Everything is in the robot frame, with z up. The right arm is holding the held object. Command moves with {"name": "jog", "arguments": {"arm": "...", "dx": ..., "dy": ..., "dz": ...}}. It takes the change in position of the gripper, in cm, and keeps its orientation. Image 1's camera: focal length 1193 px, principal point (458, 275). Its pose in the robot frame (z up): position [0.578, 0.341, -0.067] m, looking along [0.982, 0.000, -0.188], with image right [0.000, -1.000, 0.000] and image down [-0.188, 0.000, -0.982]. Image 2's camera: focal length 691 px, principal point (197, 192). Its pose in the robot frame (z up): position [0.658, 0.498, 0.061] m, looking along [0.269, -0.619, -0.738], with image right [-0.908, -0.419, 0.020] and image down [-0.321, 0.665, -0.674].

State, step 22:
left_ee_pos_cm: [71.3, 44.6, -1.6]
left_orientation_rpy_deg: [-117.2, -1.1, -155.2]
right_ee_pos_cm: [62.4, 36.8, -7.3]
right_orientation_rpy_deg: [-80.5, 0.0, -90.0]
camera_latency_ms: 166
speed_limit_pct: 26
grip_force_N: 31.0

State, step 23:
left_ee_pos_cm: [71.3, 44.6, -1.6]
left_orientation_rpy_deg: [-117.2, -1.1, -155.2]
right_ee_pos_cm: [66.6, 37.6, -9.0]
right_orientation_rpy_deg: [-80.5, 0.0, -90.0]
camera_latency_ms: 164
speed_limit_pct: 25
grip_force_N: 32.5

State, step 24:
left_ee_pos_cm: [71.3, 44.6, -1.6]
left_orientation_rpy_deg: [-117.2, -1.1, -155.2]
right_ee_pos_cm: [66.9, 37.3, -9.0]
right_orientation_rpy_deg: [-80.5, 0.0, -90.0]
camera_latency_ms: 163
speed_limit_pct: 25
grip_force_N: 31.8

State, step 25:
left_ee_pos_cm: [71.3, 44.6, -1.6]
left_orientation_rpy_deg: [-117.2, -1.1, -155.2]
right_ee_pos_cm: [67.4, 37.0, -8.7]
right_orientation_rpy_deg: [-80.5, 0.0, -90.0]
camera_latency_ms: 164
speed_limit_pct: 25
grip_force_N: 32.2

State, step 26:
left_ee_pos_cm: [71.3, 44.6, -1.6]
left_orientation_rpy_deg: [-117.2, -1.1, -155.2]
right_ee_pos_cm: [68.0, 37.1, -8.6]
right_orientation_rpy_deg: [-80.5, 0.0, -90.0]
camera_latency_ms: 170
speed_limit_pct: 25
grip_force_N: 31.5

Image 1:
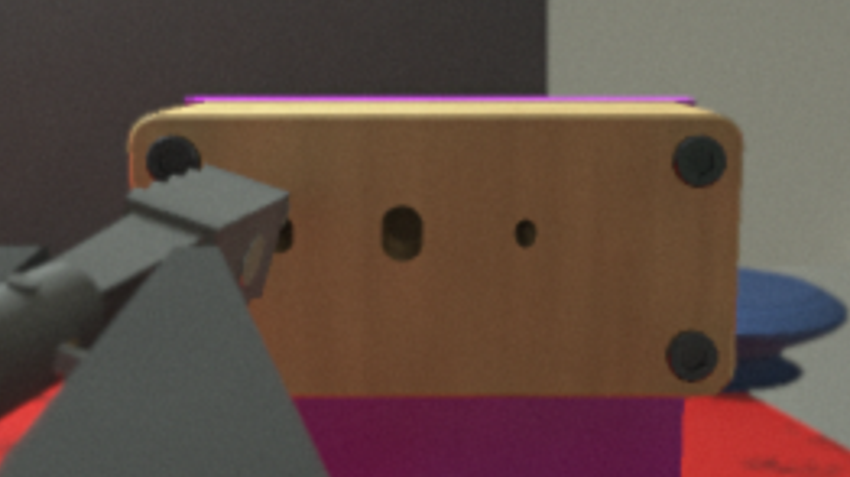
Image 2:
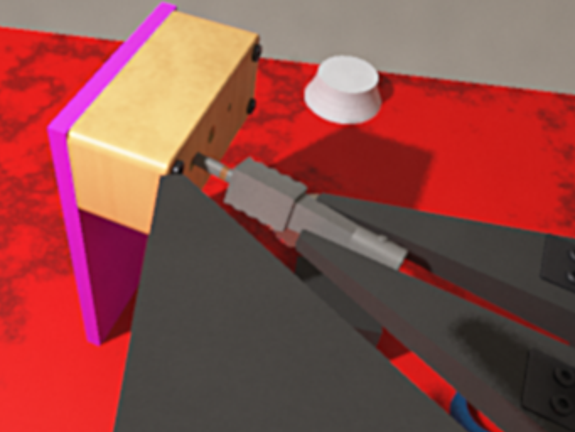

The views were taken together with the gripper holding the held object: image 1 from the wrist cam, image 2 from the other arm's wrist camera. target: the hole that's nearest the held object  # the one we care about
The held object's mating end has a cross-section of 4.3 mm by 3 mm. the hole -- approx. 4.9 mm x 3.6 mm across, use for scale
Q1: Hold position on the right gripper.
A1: {"name": "jog", "arguments": {"arm": "right", "dx": 0.0, "dy": 0.0, "dz": 0.0}}

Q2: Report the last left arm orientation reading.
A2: [-117.2, -1.1, -155.2]
